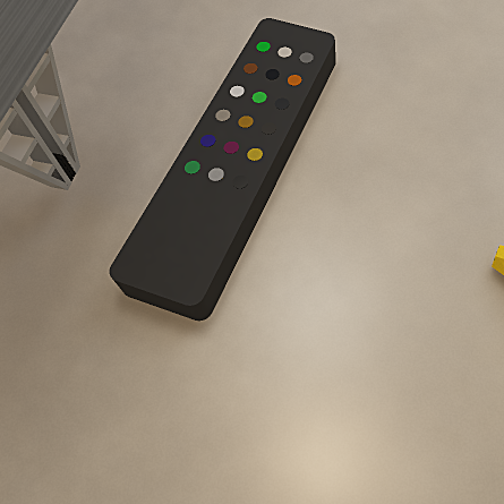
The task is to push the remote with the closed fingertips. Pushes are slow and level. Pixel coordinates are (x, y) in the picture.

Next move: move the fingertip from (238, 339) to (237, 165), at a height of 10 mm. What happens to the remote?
It slides, and turns clockwise by about 10° (seen from above).
